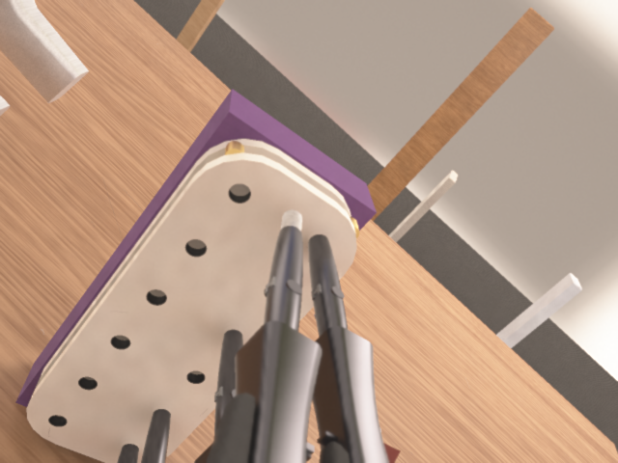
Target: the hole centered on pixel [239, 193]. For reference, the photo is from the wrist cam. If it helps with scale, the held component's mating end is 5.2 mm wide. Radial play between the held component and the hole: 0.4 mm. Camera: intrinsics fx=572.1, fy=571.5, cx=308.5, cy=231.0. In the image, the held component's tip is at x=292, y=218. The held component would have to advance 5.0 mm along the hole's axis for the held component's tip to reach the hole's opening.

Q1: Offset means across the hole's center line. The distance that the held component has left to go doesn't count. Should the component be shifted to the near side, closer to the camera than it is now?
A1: Yes
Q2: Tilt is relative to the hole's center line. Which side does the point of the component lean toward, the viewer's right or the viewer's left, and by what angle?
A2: The viewer's right, 6°
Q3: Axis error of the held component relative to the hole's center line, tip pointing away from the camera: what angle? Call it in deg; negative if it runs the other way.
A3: 3
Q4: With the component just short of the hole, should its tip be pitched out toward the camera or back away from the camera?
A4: Out toward the camera
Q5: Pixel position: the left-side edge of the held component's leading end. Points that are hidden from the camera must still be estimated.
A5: x=282, y=218
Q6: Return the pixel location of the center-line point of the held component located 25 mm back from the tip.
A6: x=286, y=270
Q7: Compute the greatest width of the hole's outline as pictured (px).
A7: 23
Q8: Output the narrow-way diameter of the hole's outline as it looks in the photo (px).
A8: 20
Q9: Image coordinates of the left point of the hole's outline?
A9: x=228, y=193
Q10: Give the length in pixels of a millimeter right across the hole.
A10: 3.8
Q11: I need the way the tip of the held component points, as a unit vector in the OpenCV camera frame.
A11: [0.02, -0.49, 0.87]
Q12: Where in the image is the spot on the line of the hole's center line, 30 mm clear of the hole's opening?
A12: x=235, y=258
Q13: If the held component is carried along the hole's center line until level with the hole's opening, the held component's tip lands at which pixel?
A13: x=291, y=208
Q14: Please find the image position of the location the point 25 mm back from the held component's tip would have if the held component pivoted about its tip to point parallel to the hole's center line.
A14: x=297, y=275
